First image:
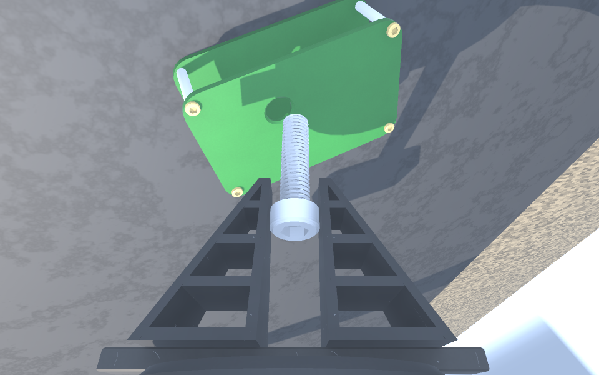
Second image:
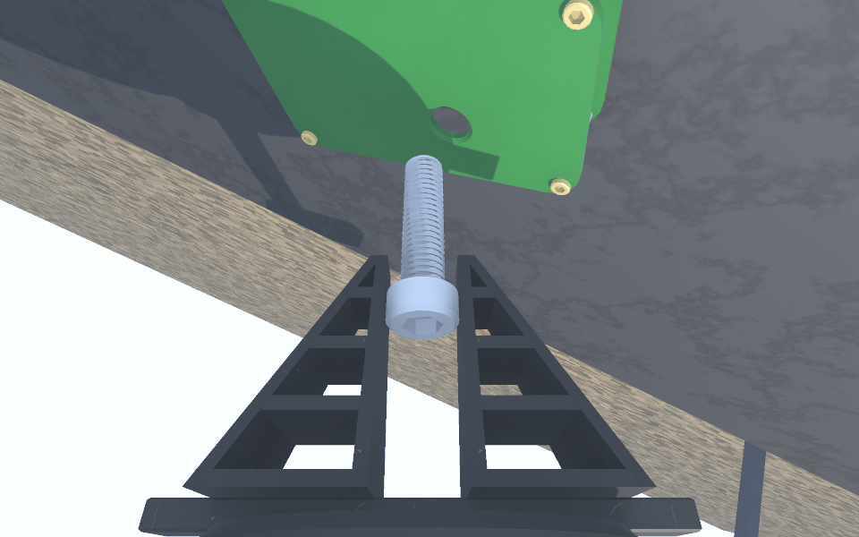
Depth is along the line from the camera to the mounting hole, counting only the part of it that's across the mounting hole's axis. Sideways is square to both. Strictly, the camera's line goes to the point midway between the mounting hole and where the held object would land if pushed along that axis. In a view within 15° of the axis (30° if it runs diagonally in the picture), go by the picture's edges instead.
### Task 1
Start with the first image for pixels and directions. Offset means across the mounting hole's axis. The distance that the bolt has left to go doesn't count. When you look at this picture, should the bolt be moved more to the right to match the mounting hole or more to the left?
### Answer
left

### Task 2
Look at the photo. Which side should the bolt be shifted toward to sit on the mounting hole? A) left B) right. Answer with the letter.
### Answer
A

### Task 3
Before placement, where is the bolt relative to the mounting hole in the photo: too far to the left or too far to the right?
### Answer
It's too far to the right.

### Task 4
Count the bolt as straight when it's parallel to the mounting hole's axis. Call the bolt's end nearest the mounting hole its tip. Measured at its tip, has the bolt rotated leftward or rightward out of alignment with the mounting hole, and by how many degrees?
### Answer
Rightward, 23°

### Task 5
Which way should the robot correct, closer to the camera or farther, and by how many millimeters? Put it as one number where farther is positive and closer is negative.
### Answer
+2.1 mm
